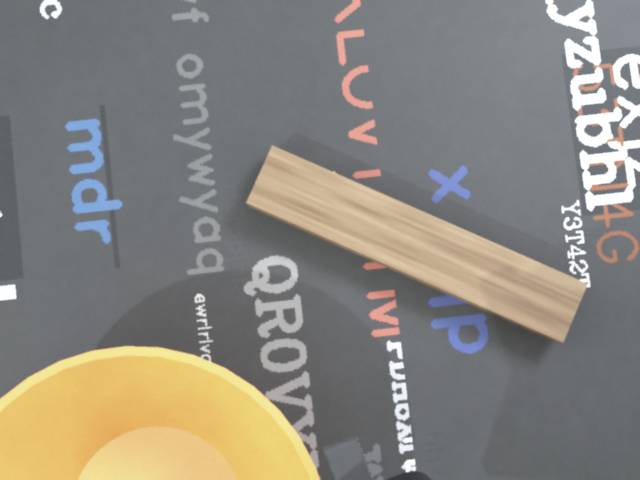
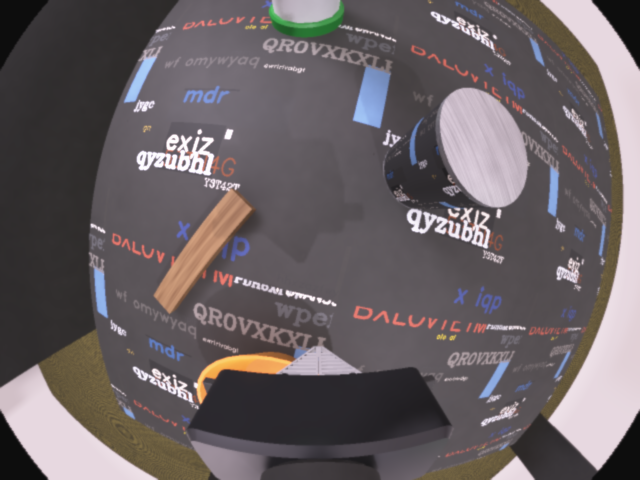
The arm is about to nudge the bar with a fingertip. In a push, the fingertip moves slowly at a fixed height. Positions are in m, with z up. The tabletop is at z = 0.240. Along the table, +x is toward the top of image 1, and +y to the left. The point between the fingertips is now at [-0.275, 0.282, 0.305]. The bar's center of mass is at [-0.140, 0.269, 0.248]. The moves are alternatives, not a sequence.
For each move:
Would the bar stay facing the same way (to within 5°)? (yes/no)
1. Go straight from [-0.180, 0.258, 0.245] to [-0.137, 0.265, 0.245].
no
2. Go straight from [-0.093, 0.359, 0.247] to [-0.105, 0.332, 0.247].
yes
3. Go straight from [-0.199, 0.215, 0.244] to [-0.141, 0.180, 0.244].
no
